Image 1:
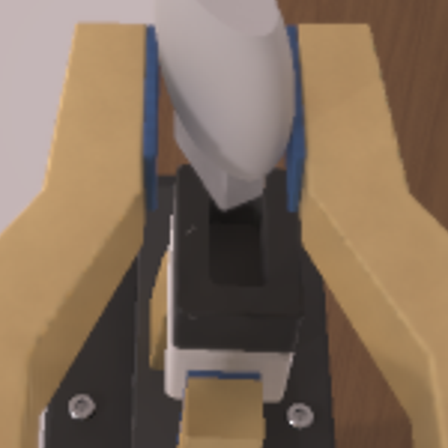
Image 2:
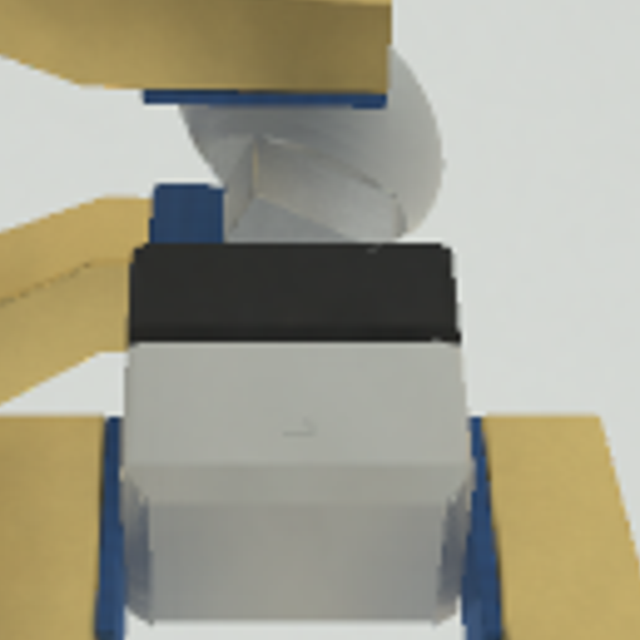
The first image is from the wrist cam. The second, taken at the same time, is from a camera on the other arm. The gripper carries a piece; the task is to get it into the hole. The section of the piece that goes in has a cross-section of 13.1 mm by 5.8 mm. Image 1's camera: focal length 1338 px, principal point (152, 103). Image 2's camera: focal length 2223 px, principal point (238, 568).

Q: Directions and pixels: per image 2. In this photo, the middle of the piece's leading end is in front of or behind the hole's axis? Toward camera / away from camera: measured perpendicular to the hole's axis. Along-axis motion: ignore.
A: behind

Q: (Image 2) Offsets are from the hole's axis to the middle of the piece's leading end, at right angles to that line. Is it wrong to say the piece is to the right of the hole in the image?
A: No

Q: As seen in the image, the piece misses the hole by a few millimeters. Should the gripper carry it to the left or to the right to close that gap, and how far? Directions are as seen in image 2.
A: To the left, 1.6 mm

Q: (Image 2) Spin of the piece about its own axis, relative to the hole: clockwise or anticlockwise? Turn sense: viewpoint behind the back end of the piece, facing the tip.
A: anticlockwise

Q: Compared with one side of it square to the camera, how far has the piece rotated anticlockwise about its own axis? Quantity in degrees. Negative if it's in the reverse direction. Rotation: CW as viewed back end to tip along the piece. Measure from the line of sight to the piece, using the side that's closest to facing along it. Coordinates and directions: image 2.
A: +28

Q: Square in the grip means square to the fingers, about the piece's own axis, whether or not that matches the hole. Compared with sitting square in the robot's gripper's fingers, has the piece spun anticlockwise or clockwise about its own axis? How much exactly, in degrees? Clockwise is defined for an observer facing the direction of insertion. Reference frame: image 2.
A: anticlockwise, 27°
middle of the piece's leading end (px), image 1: (218, 167)
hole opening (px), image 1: (238, 236)
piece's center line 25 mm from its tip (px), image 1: (222, 21)
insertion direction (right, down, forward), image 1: [-0.04, 0.64, 0.77]
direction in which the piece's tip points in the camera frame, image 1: [0.02, 0.66, 0.75]
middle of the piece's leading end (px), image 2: (308, 251)
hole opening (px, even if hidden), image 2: (290, 322)
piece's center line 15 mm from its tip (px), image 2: (310, 141)
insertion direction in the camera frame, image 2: [0.00, 0.75, -0.66]
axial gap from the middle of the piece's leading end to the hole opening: 12.2 mm
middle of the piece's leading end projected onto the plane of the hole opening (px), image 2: (312, 357)
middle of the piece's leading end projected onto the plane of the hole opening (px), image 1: (210, 224)
